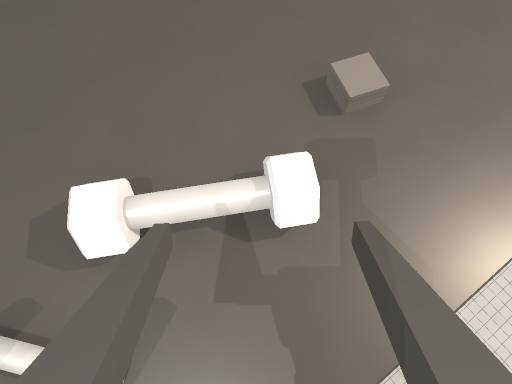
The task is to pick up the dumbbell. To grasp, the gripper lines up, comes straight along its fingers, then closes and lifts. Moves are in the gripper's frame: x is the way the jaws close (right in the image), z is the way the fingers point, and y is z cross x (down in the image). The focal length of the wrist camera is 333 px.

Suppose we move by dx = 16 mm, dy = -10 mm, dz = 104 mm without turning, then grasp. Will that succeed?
No
